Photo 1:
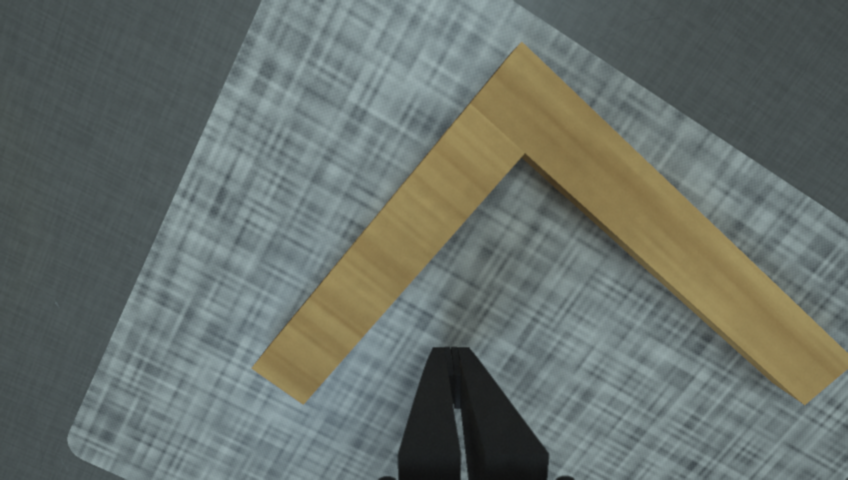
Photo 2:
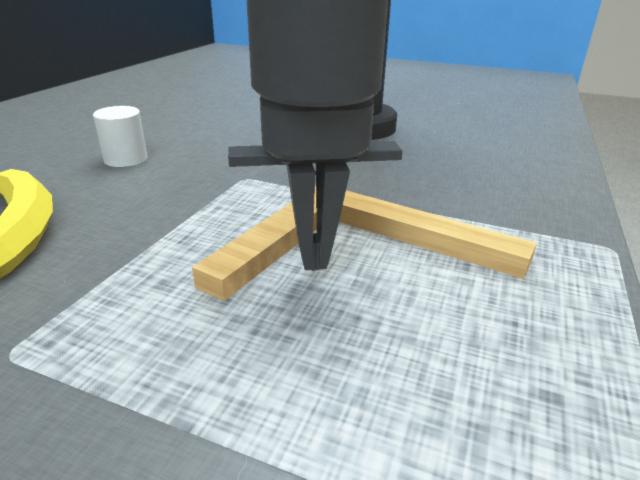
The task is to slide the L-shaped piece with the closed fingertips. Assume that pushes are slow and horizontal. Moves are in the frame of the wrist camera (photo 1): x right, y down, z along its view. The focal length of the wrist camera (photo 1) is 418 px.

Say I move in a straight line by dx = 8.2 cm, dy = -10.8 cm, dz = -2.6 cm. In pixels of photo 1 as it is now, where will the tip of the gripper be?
[718, 38]

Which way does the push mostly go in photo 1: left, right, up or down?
up

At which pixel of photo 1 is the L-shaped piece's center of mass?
[545, 247]

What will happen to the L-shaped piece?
It slides along with almost no turn.

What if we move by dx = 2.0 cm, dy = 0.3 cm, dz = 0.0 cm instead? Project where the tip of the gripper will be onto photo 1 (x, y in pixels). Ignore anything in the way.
[504, 370]

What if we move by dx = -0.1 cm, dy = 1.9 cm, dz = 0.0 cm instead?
[447, 413]

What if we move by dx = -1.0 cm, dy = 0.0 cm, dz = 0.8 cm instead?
[424, 356]
